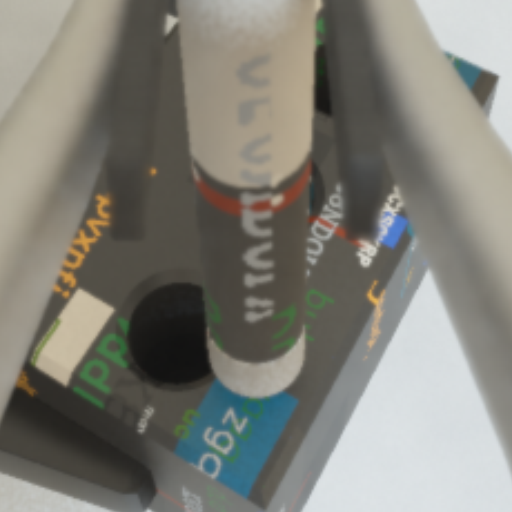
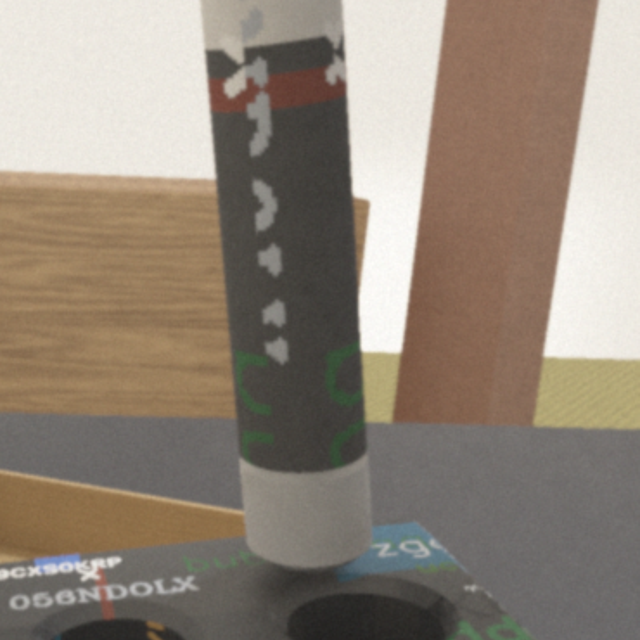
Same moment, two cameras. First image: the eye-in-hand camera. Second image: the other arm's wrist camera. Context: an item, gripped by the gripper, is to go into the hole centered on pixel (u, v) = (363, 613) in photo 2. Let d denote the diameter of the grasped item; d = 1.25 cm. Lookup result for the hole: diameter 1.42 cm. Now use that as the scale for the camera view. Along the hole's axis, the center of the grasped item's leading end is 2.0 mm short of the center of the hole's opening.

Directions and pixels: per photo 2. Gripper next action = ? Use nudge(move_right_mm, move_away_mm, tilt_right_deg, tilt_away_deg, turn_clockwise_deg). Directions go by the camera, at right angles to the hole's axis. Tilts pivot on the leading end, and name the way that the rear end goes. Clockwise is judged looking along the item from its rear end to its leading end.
nudge(4.8, -10.2, 1, 2, 0)
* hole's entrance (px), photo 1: (178, 327)
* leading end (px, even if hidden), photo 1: (256, 353)
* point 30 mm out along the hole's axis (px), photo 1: (167, 223)
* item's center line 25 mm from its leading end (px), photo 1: (254, 260)
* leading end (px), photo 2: (309, 547)
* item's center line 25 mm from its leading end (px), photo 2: (292, 316)
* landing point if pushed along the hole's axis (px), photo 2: (310, 565)
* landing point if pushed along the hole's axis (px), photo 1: (256, 359)
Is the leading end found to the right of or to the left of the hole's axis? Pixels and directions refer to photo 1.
right
